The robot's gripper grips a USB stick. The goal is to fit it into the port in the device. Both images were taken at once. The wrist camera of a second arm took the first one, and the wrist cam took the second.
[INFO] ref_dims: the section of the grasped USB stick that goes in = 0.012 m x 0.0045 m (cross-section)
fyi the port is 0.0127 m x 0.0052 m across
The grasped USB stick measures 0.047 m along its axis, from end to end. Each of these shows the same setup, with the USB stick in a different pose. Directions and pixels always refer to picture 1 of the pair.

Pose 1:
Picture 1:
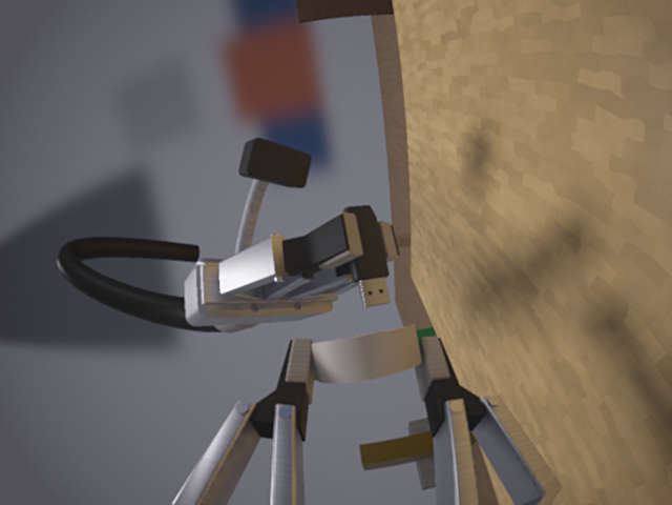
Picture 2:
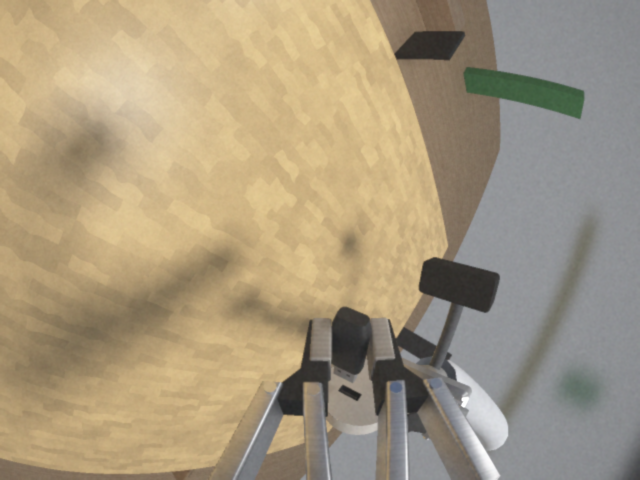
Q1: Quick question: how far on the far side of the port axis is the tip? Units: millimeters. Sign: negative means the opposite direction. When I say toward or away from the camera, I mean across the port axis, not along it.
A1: -1
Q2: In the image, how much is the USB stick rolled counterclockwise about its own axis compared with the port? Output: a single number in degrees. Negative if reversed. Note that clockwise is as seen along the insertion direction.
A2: 2
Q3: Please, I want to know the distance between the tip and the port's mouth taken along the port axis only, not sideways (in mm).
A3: 12 mm

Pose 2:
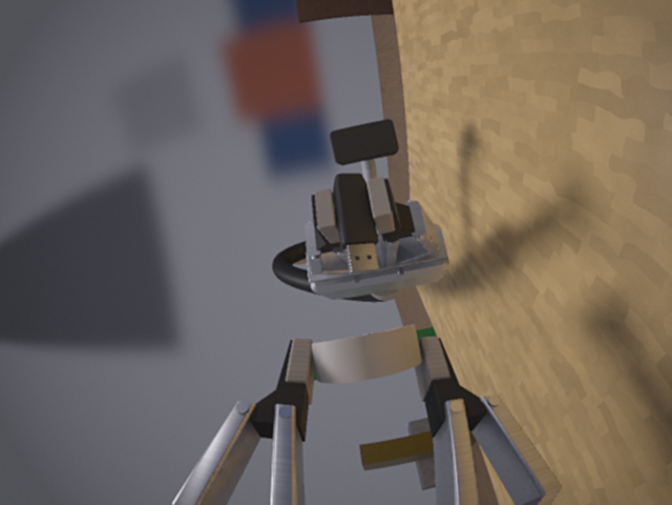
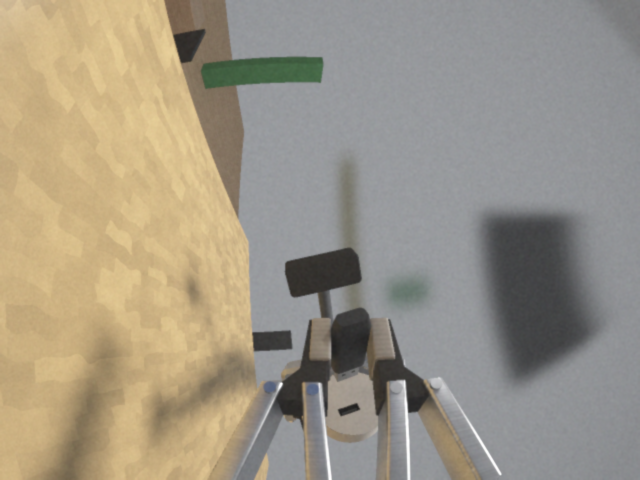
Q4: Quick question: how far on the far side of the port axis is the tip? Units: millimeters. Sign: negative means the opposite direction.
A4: -10
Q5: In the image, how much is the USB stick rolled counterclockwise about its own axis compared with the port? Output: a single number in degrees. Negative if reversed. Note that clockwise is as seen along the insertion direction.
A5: 2
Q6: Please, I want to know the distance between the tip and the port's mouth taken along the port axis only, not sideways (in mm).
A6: 26 mm

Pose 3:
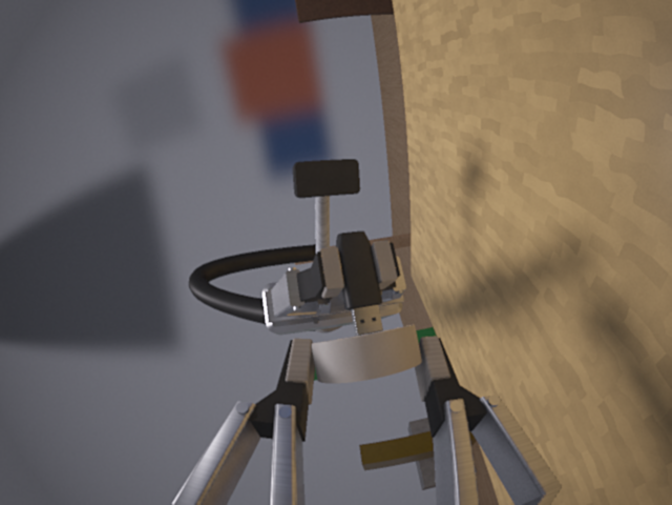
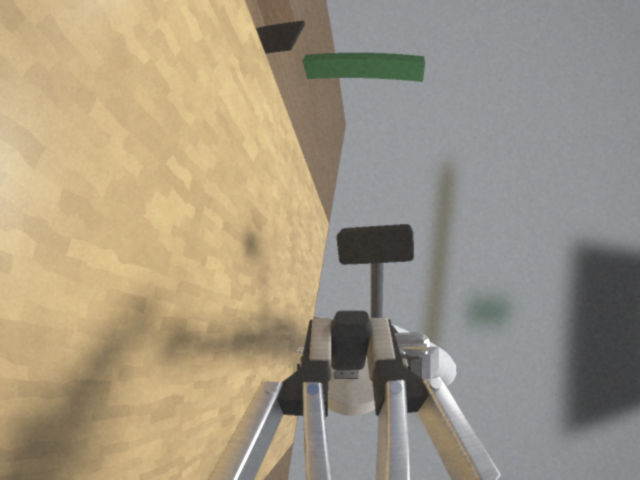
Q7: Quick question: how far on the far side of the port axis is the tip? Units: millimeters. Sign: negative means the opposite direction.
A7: 0
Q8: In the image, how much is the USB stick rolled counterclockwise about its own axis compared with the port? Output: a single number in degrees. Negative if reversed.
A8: 0
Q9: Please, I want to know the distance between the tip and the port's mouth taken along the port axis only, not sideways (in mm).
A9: 0 mm

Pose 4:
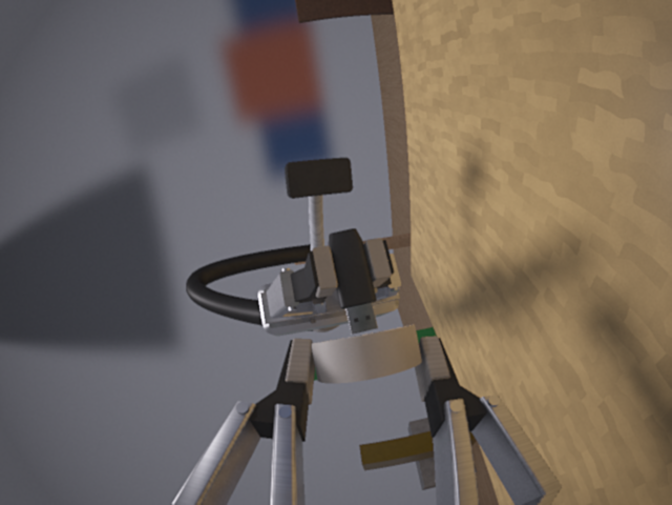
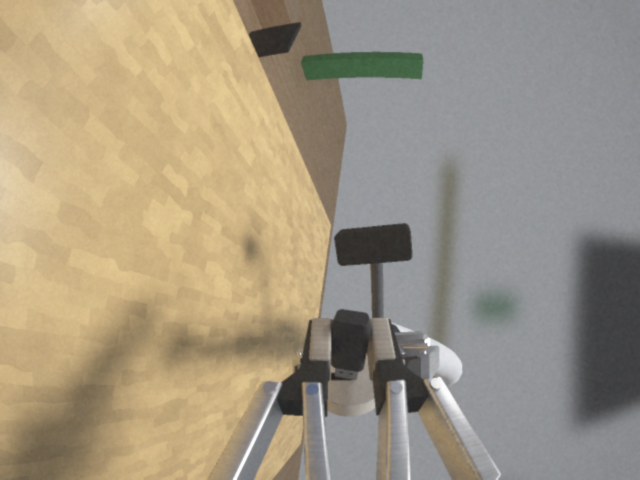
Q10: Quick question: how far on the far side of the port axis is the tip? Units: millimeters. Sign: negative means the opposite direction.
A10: -1
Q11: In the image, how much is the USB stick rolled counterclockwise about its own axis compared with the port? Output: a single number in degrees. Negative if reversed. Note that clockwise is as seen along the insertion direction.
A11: -12
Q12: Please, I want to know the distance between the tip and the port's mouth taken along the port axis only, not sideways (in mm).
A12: 1 mm
